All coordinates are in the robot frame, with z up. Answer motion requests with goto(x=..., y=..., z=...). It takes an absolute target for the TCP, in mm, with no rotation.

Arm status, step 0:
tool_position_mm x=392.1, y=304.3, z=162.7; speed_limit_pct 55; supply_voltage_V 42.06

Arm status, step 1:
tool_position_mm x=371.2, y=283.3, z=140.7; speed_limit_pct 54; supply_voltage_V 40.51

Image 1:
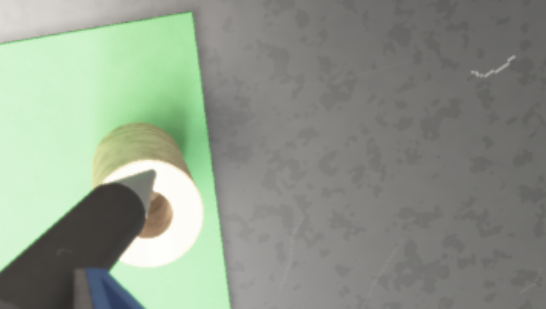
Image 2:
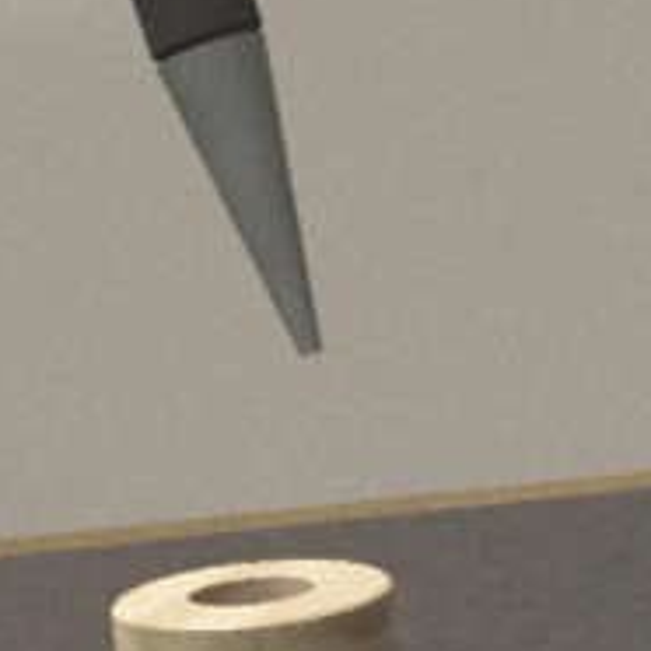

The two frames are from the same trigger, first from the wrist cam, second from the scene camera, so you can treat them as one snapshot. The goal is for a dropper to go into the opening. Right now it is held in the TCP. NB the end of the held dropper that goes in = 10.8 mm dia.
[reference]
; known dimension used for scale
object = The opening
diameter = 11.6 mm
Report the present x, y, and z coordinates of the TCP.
x=371.2, y=283.3, z=140.7

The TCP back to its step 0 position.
goto(x=392.1, y=304.3, z=162.7)
